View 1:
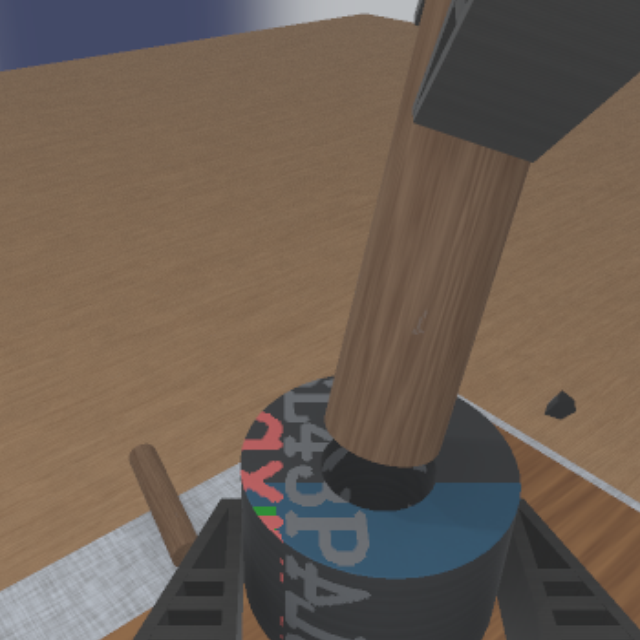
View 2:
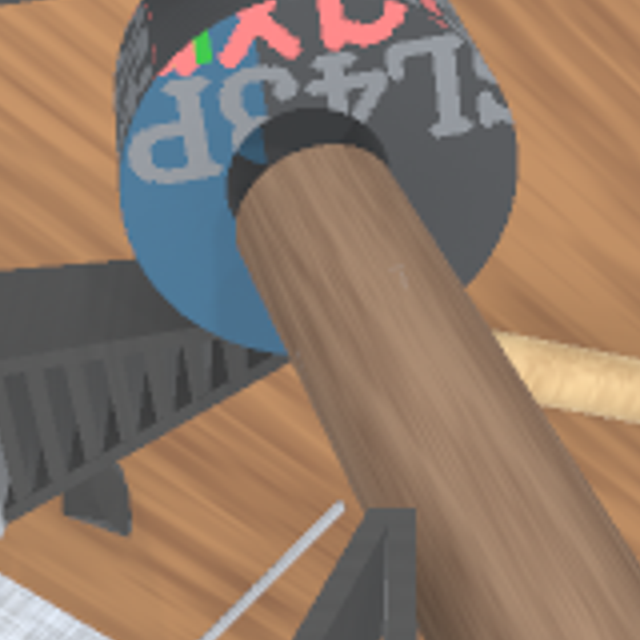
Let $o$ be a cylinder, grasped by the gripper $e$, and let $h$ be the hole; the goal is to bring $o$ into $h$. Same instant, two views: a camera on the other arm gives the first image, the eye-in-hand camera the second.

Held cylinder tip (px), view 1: (382, 430)
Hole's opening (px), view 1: (378, 466)
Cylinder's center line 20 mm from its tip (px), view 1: (415, 310)
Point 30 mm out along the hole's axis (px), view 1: (394, 305)
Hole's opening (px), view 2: (309, 184)
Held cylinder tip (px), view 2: (317, 216)
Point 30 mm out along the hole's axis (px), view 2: (350, 328)
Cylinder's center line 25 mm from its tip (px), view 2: (403, 372)
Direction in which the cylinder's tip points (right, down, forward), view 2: [-0.34, -0.52, 0.79]
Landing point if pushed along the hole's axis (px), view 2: (308, 184)
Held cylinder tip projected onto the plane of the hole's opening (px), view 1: (378, 466)
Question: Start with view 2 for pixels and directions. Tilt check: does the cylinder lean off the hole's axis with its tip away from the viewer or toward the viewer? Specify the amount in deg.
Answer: 12 degrees toward
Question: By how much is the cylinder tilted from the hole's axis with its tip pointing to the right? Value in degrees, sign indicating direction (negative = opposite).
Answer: -9
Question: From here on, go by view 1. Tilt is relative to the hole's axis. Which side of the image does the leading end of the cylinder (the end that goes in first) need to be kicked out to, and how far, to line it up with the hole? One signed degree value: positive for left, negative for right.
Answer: -8°
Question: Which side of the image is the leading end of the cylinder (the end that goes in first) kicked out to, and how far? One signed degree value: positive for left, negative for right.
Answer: 8°
